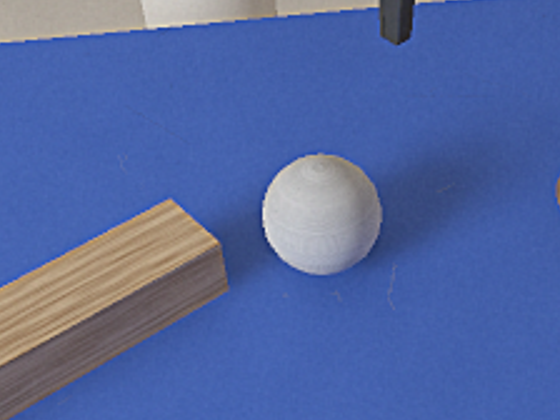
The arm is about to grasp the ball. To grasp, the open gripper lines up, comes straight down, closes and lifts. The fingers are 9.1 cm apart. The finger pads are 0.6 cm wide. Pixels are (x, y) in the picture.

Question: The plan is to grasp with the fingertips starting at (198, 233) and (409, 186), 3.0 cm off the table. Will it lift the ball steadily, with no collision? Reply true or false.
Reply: true
